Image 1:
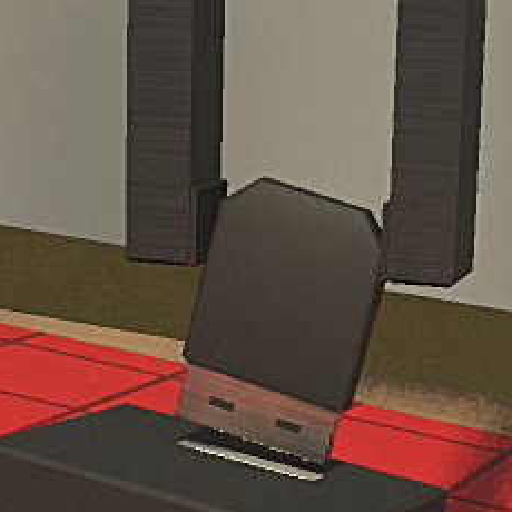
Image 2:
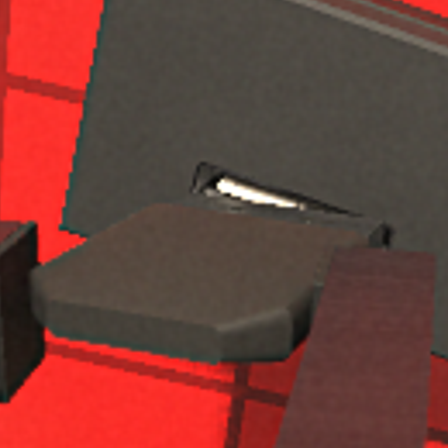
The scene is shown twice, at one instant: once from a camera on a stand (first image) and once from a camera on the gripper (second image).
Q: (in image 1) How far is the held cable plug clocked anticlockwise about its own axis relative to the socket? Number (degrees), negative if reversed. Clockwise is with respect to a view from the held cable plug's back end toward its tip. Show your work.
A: Across its tip, its midline runs from [177, 413] to [326, 463]
Matched to the socket, that would run from [186, 410] to [319, 467]
So it's rolled about 14° anticlockwise
So: 14

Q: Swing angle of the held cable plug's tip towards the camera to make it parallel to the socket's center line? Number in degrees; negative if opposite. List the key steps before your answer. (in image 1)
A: Tip at [251, 438]
30 mm back along its center line: [291, 287]
If it were straight, that would be at [270, 282]
The difference has a component of 1.2 px nearer to the camera
At about 1.03 px/mm, that's 1.2 / 1.03 = 1.2 mm
Its back end leans asin(1.2 / 30) = 2° that way, so its tip points further from the camera
So: 2

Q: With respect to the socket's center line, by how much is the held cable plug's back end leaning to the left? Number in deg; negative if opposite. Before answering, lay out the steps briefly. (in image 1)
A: Tip at [251, 438]
30 mm back along its center line: [291, 287]
If it were straight, that would be at [270, 282]
The difference has a component of 21.6 px to the right
At about 5.47 px/mm, that's 21.6 / 5.47 = 3.9 mm
Its back end leans asin(3.9 / 30) = 7° that way, so its tip points to the left
So: -7
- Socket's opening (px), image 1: [249, 459]
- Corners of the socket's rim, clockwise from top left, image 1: [173, 443], [188, 438], [325, 476], [312, 481]
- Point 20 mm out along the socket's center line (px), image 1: [261, 356]
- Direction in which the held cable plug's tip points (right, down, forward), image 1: [-0.27, 0.92, 0.27]
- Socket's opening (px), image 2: [293, 212]
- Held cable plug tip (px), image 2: [287, 220]
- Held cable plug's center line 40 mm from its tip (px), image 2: [164, 309]
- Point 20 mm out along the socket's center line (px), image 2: [261, 252]
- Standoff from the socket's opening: 4.2 mm
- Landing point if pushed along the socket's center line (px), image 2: [293, 212]
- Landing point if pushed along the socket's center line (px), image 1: [249, 459]
